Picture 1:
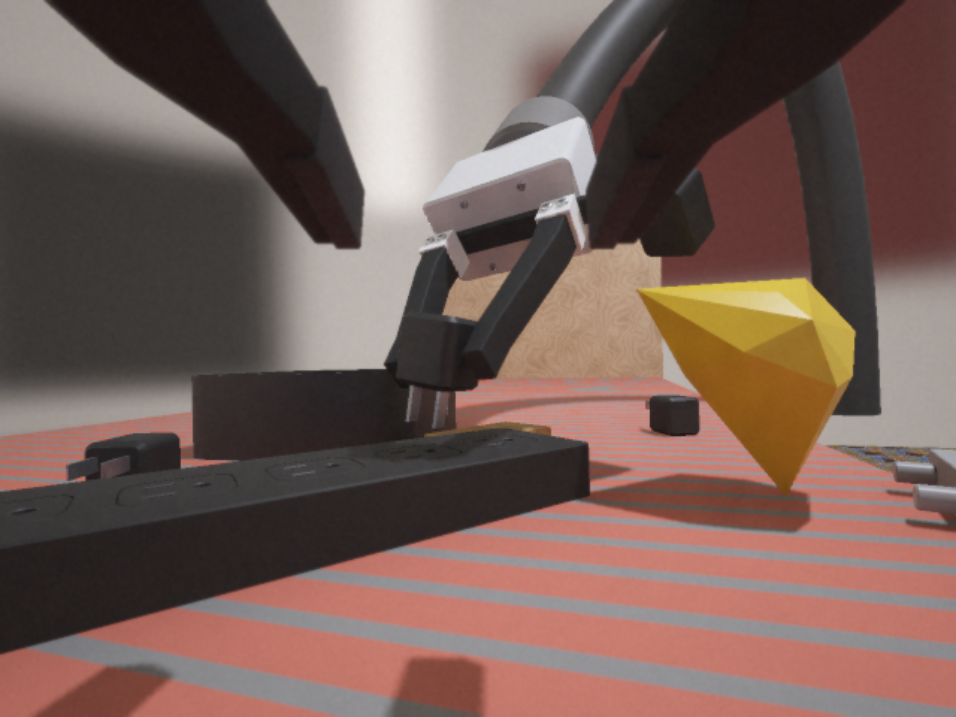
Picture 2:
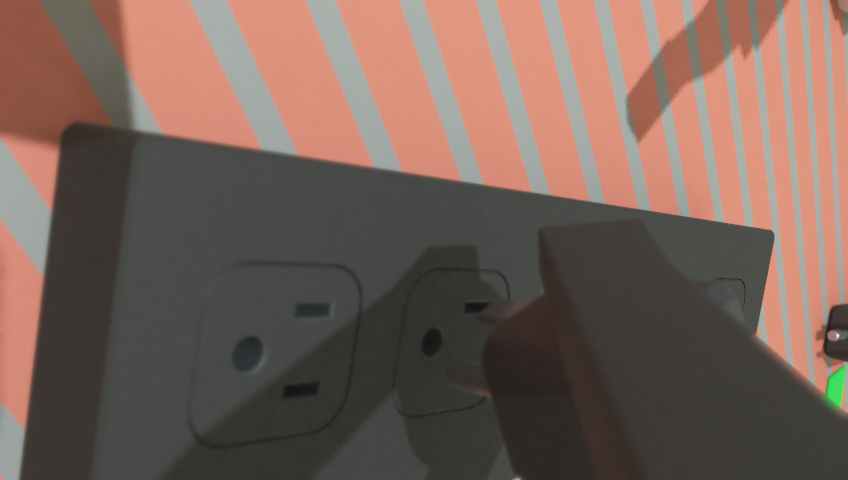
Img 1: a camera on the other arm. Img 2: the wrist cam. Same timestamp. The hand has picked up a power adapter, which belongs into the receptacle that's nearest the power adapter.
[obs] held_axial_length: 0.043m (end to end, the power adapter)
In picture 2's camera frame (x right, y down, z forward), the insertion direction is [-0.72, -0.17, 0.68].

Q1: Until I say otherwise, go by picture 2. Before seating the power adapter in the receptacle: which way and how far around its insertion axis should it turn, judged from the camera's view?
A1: clockwise 27°
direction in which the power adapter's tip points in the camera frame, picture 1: [-0.14, 0.99, 0.04]
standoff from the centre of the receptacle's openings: 10.8 mm

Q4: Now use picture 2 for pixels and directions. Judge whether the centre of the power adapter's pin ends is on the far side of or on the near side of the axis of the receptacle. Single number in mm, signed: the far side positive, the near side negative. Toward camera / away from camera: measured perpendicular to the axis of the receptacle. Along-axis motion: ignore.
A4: -6.3
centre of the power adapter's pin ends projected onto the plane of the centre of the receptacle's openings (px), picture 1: (432,450)
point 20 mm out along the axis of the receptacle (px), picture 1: (416,402)
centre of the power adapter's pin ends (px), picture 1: (432,423)
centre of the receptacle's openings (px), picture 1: (418,452)

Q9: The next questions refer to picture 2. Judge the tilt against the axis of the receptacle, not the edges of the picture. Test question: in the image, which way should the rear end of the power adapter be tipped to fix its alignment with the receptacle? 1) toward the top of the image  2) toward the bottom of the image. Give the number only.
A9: 2

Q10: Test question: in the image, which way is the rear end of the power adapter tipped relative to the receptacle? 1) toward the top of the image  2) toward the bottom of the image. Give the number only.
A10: 1

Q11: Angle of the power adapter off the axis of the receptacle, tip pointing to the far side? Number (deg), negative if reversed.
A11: 8

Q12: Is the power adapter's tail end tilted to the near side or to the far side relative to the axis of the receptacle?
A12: near side
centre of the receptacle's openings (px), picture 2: (454,341)
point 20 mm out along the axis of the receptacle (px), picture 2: (542,371)
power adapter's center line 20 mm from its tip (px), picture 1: (438,374)
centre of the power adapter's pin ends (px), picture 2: (477,356)
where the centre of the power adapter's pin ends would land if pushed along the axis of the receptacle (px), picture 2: (432,340)

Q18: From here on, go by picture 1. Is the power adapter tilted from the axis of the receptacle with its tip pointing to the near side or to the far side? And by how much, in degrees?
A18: 4 degrees to the far side

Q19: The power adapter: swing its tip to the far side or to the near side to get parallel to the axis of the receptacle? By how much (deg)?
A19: 4 degrees to the near side
